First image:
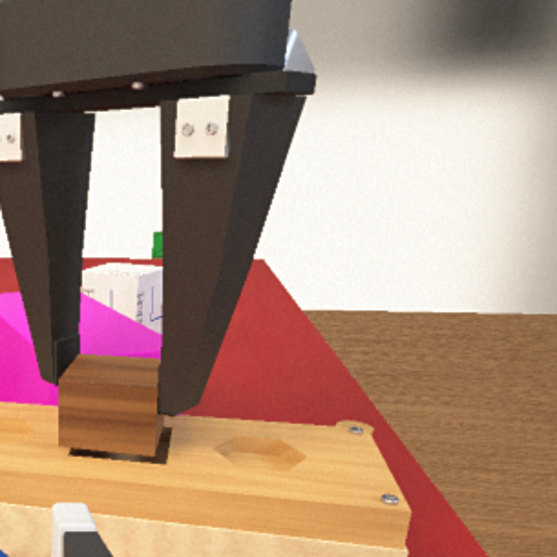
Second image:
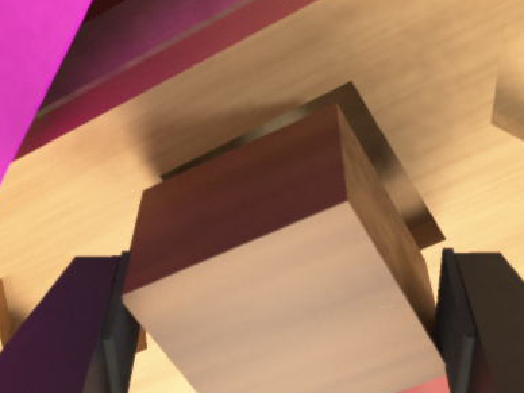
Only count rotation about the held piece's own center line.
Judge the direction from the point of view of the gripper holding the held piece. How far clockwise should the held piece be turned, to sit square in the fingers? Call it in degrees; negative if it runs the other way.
+27
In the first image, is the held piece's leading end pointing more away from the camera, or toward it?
Away
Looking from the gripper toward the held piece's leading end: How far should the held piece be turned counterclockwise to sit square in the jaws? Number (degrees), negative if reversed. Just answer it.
-27
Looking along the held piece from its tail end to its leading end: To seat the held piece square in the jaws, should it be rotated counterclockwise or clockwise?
Clockwise
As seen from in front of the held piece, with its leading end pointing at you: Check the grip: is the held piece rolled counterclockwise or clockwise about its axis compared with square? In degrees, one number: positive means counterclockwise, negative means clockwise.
-27
